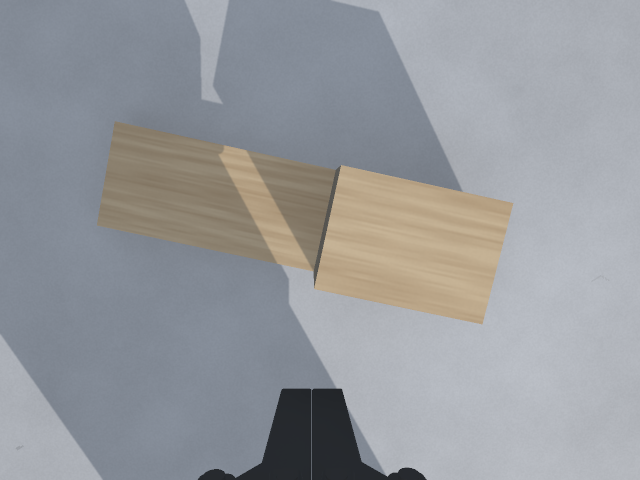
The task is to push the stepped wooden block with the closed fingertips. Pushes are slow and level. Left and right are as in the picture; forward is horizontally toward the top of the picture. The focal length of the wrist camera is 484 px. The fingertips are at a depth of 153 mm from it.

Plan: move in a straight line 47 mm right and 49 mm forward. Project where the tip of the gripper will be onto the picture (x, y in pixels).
(464, 261)

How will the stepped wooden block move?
It slides, and turns counterclockwise by about 25° (seen from above).
